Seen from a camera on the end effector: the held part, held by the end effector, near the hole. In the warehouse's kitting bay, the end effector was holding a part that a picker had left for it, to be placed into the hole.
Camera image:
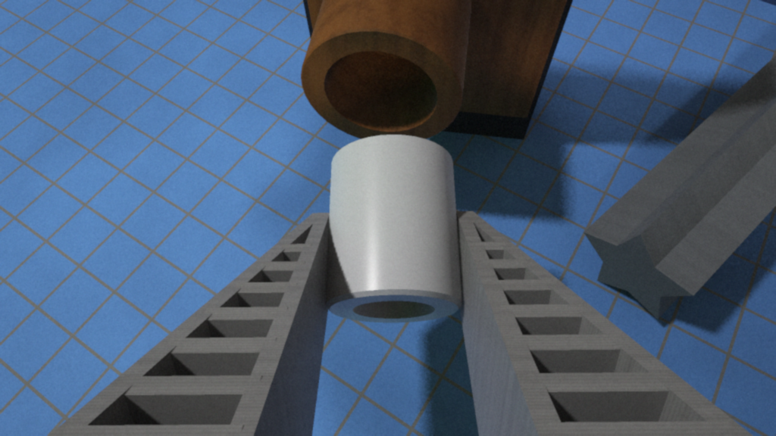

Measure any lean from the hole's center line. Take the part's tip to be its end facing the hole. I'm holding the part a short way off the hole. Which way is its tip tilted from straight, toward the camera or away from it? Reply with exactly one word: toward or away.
toward

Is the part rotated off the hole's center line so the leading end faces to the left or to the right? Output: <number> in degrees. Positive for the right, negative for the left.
-9

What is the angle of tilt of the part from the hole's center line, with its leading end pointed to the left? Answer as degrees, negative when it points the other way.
9
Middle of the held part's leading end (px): (392, 167)
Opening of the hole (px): (380, 95)
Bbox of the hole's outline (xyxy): [324, 51, 437, 131]
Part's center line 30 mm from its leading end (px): (393, 301)
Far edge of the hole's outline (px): (374, 130)
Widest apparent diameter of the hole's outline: 115 px
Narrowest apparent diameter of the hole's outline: 78 px
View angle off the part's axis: 61°
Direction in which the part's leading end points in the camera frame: [-0.01, -0.92, 0.39]
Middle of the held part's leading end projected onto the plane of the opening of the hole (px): (403, 102)
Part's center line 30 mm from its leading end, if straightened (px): (369, 295)
